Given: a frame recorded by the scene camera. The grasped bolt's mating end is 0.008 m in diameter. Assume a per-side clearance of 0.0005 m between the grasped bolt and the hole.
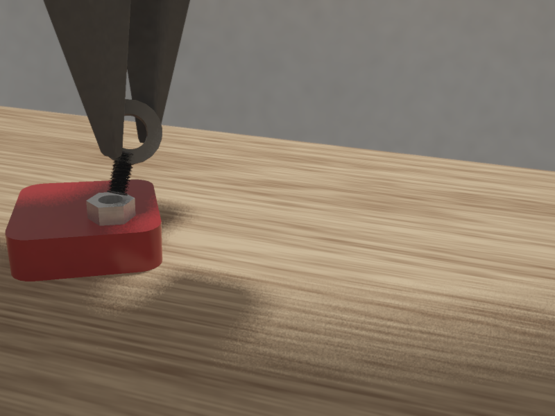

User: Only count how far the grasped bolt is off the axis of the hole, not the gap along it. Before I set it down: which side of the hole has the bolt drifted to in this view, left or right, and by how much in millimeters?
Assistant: Right, 2.5 millimeters

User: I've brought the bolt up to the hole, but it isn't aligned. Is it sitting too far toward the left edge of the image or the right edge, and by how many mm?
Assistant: The right edge, 2.5 mm

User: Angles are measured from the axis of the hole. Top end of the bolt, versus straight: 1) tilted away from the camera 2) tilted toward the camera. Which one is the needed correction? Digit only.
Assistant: 2

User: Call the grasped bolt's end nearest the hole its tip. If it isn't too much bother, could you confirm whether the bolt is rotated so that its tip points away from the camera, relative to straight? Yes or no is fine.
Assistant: No

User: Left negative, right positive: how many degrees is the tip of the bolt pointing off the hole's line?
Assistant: -15°

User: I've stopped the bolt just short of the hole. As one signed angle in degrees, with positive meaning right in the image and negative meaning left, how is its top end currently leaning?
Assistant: 15°

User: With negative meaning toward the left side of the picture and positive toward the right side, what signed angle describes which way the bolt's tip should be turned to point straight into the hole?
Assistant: +15°
